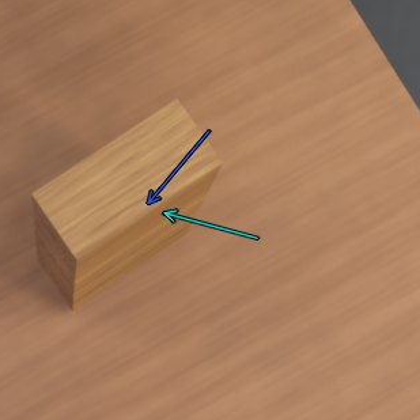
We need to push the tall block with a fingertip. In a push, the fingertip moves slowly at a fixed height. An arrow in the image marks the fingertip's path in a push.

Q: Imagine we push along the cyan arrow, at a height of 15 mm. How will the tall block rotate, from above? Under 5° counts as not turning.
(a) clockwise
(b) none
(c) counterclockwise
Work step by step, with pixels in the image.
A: The push goes from [257, 238] to [164, 213].
In the image, it goes mostly left.
The center of mass is at [118, 217]. Projected to the push's height, it's at [113, 241].
The push's line passes above the center of mass.
Pushing left, above the center of mass, turns it counterclockwise.
Answer: c
